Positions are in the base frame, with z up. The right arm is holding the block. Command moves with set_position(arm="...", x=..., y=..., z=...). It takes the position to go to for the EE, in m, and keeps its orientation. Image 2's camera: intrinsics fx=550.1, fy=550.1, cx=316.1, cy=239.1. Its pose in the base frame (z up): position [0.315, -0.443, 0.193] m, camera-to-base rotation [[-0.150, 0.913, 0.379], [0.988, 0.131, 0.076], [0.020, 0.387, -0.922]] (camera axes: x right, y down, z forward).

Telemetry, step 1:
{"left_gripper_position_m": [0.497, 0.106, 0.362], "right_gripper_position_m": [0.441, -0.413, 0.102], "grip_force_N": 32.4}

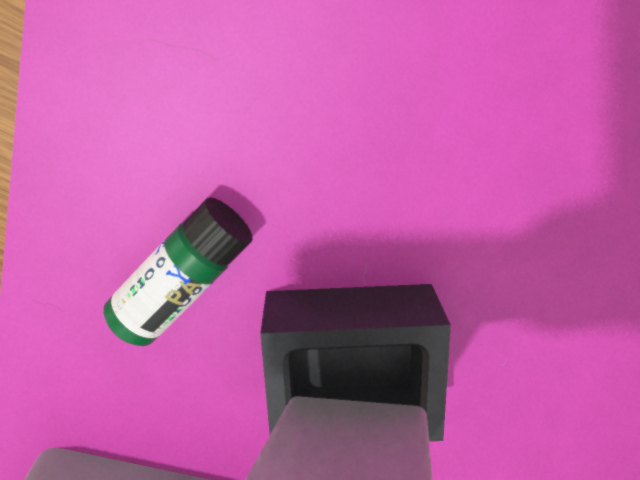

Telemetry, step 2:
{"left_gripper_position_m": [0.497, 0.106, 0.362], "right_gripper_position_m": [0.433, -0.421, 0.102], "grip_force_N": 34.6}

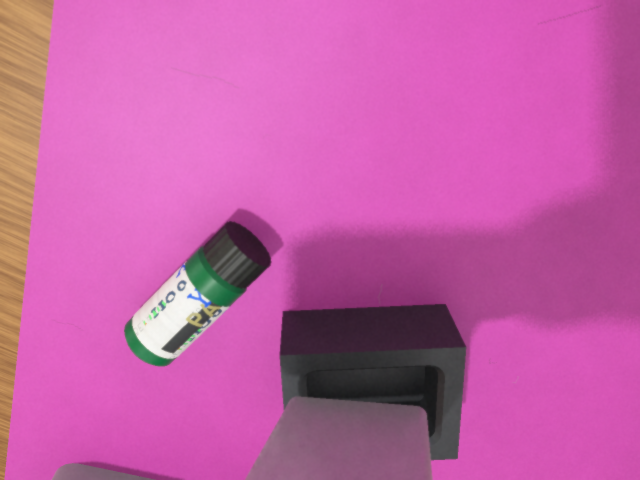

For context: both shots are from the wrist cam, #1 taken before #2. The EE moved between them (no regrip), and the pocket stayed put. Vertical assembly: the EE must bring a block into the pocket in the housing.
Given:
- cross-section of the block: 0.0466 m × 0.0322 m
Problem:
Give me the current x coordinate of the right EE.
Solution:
0.433 m

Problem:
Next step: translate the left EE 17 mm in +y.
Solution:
set_position(arm="left", x=0.497, y=0.123, z=0.362)

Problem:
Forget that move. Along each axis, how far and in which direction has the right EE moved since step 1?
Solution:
[-0.008, -0.008, 0.000]
